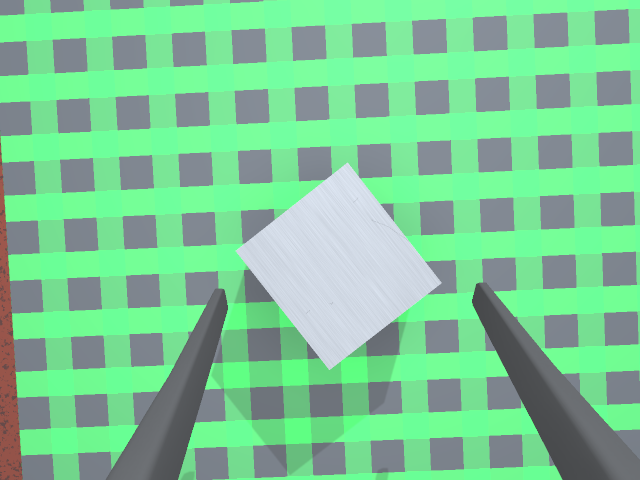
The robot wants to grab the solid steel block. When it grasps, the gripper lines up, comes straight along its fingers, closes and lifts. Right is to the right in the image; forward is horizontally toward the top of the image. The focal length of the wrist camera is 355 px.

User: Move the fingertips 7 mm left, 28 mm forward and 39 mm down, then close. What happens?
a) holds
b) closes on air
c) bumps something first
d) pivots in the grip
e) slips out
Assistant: e

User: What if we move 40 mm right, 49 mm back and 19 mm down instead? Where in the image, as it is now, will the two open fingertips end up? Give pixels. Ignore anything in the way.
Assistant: (326, 399) and (544, 394)

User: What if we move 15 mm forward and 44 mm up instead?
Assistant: (181, 273) and (543, 264)
